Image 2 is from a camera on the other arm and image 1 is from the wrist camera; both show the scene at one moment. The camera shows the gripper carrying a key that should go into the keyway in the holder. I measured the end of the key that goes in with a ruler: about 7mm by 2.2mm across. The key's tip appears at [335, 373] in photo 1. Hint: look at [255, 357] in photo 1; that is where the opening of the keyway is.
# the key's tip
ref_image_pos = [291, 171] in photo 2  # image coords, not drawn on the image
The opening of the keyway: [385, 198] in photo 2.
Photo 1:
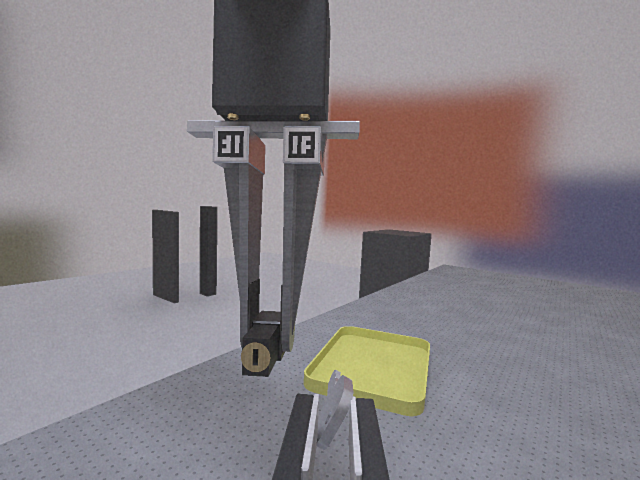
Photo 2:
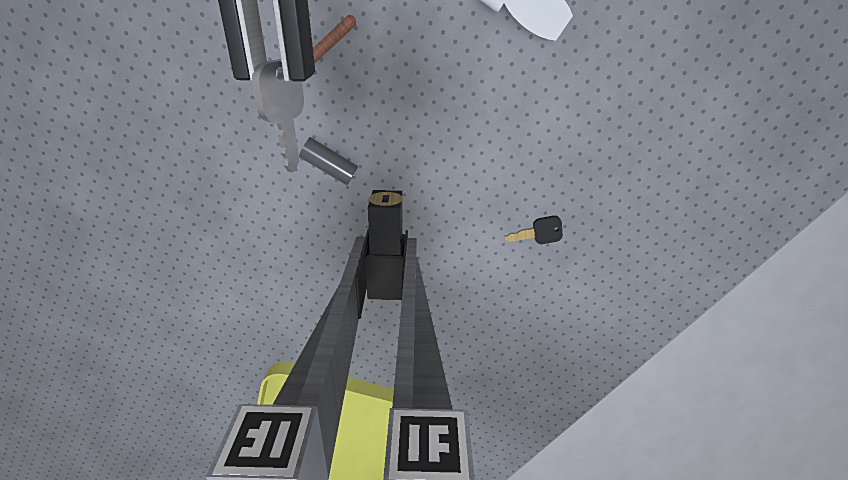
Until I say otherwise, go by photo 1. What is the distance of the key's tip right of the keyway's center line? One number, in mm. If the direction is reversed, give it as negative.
+33

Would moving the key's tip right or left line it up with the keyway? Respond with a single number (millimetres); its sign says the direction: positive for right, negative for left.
-33

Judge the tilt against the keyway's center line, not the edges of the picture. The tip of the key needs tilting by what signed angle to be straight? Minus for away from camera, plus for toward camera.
+2°

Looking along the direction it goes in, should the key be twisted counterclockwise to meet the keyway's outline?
Yes.

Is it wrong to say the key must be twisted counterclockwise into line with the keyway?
No

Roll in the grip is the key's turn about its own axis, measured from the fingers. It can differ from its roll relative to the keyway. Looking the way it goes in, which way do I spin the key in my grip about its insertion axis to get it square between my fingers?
Counterclockwise

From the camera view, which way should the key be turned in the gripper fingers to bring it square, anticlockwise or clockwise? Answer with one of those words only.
anticlockwise
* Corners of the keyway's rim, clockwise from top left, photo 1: [252, 348], [258, 349], [258, 365], [252, 365]
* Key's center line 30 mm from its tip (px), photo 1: [333, 413]
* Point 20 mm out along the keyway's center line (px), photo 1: [241, 378]
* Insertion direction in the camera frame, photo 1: [0.07, -0.04, 1.00]
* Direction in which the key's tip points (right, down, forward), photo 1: [0.06, 0.00, 1.00]
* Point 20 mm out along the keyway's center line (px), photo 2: [384, 146]
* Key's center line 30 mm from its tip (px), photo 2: [278, 86]
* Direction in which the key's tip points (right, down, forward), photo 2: [-0.01, 0.85, 0.52]
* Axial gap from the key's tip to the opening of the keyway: 10 mm
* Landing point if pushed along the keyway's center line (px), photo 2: [295, 195]
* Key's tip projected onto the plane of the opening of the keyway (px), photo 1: [335, 363]
